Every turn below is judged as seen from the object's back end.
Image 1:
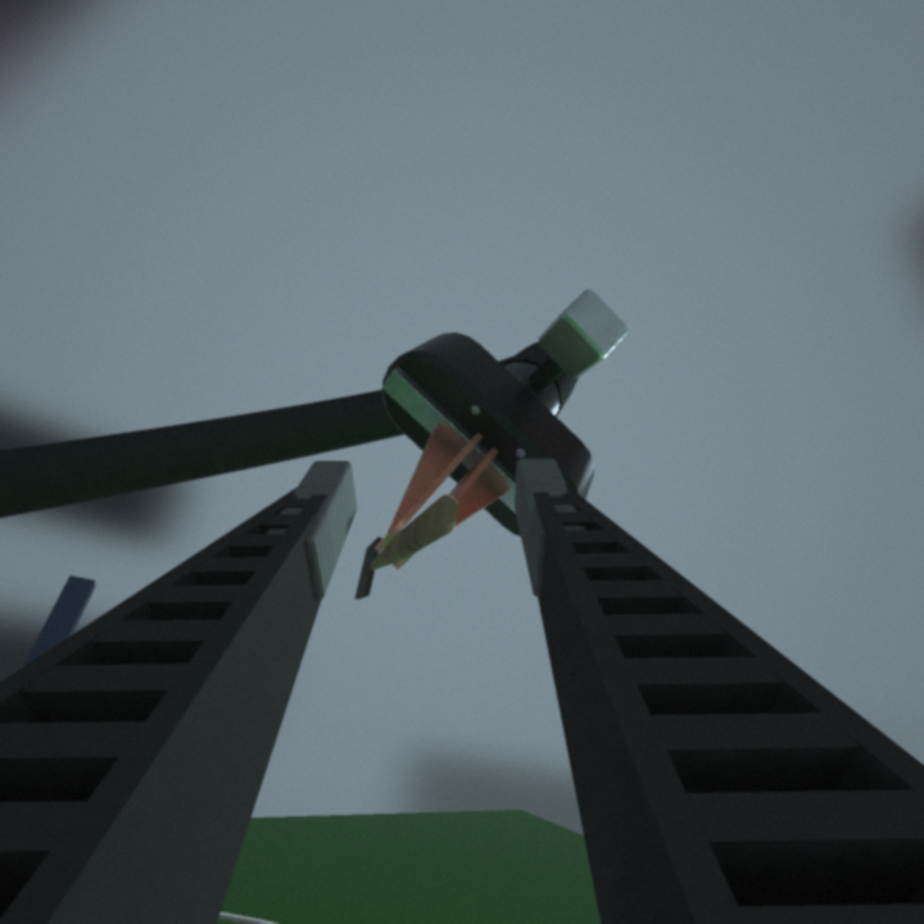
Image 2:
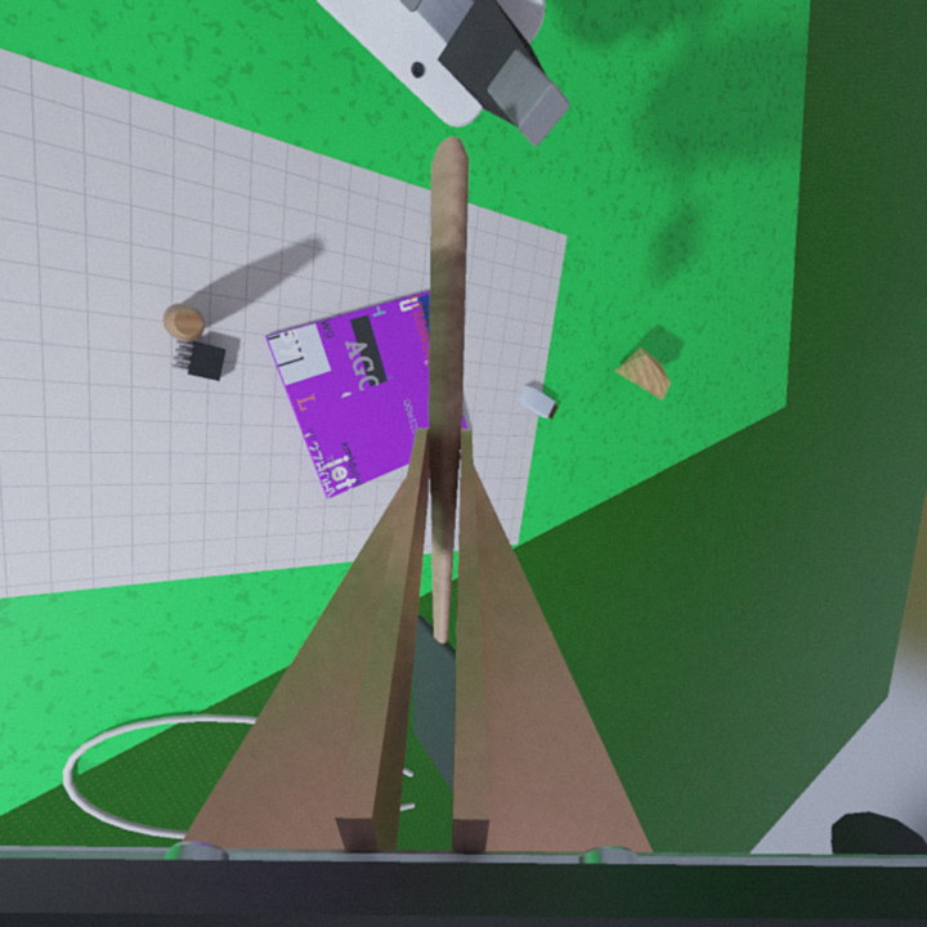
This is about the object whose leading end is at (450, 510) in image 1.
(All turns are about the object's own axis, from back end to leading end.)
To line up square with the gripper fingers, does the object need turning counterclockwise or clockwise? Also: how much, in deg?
Counterclockwise, 30°
